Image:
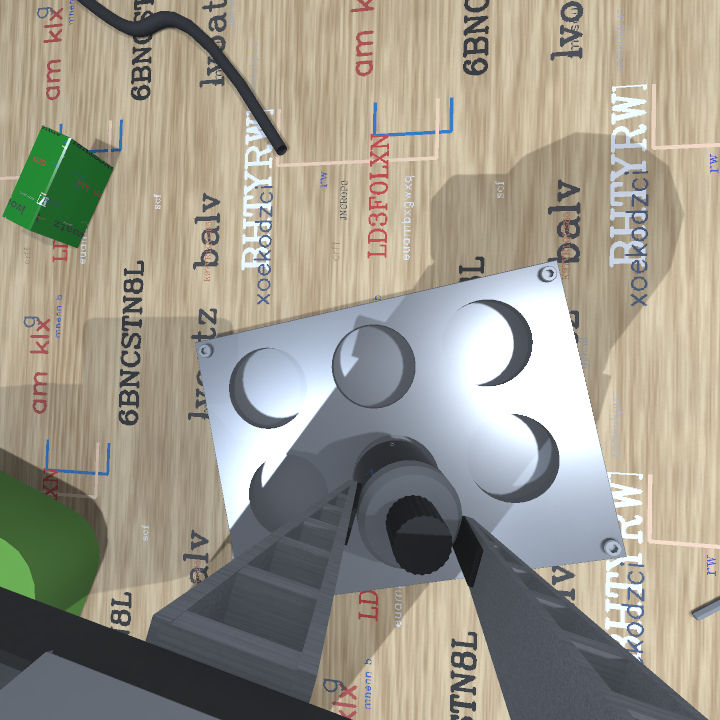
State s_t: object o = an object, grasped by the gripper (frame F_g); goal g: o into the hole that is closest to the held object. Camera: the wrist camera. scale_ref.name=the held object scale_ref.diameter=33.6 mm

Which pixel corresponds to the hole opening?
[396, 477]
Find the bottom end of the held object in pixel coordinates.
[392, 476]
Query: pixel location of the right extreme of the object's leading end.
[427, 475]
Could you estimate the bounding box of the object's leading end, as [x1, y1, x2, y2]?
[357, 441, 426, 510]
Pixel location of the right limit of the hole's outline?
[439, 480]
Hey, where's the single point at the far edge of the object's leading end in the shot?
[391, 511]
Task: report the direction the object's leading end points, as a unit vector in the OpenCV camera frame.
[-0.08, -0.05, 1.00]
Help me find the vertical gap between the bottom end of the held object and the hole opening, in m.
0.0102 m
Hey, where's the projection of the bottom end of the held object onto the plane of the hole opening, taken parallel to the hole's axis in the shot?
[392, 468]
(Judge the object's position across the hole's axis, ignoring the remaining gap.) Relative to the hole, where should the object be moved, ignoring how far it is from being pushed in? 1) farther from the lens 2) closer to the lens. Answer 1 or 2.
1
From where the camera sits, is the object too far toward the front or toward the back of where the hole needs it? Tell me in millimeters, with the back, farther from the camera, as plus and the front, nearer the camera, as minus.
-4.0 mm
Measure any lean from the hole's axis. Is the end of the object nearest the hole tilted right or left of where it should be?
left
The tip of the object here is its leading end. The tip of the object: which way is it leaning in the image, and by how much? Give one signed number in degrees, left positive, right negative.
11°
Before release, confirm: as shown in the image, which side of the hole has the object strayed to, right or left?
Left
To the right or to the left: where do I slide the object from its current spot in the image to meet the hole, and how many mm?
To the right, 1.6 mm
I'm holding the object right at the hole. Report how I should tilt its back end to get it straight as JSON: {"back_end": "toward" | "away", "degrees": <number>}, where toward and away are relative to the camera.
{"back_end": "toward", "degrees": 4}
